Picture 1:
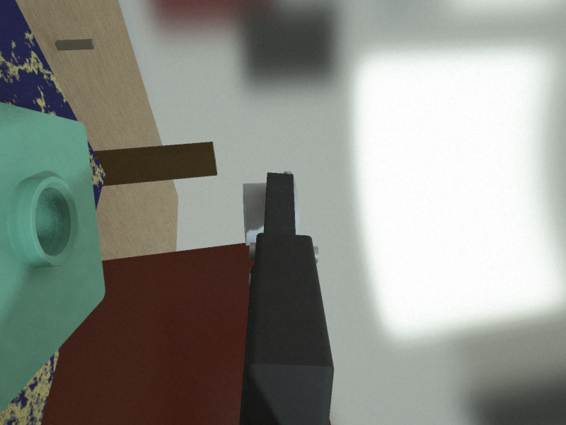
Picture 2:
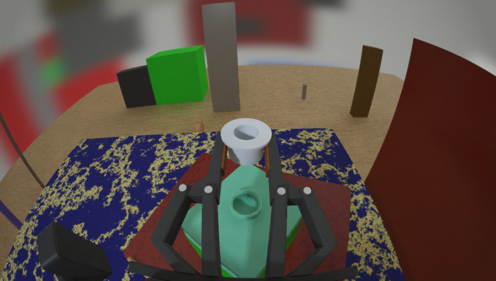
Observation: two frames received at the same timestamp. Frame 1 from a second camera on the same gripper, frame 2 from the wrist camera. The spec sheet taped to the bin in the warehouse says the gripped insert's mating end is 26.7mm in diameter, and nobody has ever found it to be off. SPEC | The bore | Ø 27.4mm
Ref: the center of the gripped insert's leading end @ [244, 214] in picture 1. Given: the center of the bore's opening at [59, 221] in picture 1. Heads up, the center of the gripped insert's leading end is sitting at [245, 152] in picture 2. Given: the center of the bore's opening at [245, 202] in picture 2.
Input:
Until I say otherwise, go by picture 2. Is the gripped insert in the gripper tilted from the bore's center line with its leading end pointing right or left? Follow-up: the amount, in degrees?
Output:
0 deg
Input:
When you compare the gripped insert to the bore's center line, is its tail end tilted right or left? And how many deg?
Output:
0 deg
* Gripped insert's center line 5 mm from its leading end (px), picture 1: [256, 213]
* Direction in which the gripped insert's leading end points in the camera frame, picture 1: [-0.99, 0.04, -0.14]
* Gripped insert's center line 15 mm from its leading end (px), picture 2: [246, 137]
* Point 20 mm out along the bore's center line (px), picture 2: [245, 192]
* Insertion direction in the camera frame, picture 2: [-0.02, 0.77, 0.63]
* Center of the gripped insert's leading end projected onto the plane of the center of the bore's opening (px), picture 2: [244, 203]
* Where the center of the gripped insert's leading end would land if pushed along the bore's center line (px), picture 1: [56, 222]
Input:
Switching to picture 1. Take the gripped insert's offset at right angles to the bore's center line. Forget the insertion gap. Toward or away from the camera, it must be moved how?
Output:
Away from the camera
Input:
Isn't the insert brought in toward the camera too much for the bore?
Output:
Yes
